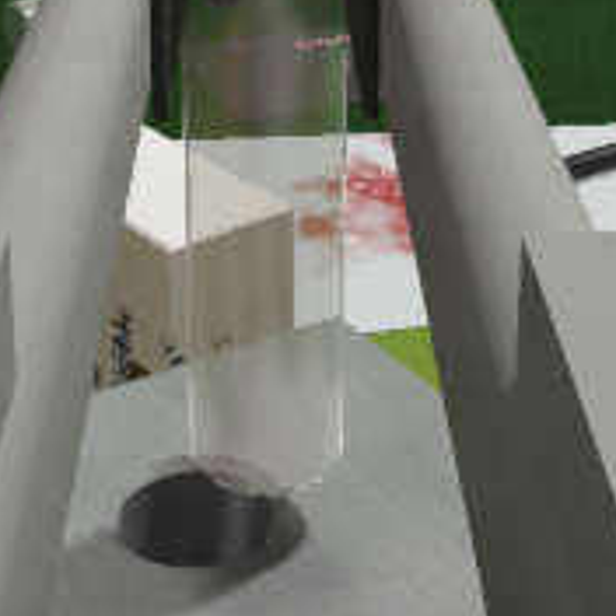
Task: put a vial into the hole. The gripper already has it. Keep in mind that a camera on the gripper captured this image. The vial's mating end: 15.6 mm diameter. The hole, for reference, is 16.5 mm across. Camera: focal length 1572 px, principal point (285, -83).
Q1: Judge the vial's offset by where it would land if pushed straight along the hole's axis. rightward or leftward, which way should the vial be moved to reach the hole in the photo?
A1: leftward
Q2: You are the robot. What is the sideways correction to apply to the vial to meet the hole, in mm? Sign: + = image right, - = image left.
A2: -7.3 mm
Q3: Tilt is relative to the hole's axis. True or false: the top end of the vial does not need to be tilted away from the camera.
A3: False
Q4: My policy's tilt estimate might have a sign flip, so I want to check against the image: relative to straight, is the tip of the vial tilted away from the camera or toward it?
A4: The tip is tilted away from the camera.
